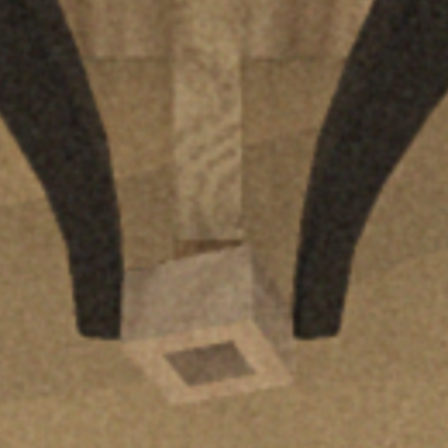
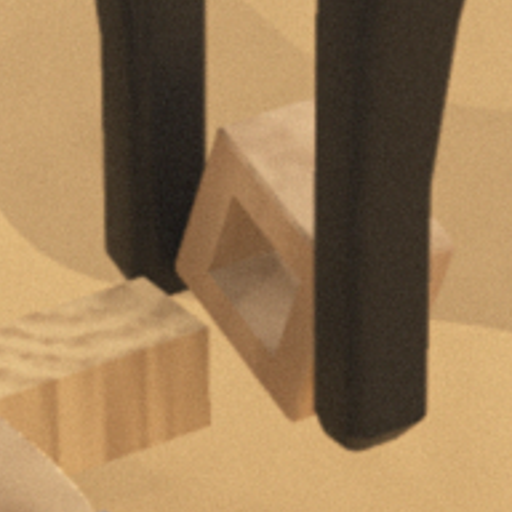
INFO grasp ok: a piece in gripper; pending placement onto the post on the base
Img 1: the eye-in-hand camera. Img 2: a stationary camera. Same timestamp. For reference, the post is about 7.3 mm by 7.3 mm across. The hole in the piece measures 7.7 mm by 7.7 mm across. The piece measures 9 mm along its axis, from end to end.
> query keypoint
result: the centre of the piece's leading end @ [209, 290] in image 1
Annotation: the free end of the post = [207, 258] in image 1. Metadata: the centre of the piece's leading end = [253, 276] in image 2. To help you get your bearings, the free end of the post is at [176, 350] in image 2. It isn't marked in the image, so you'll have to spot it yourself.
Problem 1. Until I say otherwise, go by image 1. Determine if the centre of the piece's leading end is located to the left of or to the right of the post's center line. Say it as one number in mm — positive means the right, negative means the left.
0.2
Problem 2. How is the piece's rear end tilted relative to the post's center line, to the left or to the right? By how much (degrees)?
0°
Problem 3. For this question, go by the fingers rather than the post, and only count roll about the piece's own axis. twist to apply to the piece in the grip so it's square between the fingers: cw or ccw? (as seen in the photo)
cw
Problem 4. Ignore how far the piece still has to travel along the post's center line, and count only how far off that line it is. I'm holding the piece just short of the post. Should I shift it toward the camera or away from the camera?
I should shift it away from the camera.
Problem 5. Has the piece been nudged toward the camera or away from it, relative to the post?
Toward it
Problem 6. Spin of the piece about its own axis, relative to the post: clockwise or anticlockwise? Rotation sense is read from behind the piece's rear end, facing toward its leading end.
anticlockwise
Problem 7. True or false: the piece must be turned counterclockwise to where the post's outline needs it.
False
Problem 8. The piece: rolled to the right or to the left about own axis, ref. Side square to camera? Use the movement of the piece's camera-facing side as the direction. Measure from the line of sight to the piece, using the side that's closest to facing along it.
left
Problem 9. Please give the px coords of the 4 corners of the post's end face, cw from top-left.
[173, 239], [242, 239], [240, 276], [174, 276]
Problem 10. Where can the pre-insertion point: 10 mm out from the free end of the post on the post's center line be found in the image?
[207, 341]
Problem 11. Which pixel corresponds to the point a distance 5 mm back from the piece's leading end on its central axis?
[209, 333]
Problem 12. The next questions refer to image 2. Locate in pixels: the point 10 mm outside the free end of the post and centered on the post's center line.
[305, 306]
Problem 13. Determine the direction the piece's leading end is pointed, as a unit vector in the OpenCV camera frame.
[-0.91, 0.24, -0.35]
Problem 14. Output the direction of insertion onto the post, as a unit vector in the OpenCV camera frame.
[-0.91, 0.24, -0.35]
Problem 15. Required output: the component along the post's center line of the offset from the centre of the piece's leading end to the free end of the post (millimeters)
6.0
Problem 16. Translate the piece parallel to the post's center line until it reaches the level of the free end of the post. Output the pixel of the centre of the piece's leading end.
[174, 302]
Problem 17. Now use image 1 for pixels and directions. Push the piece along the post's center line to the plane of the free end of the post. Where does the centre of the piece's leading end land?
[209, 240]
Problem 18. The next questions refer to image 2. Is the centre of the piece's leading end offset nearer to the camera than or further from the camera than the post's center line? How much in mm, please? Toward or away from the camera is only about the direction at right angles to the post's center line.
2.0 mm nearer
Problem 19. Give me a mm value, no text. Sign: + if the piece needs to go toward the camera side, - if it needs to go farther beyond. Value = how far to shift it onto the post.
-2.0
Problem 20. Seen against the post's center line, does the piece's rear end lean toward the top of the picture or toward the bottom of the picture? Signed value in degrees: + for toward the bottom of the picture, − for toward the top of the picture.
0
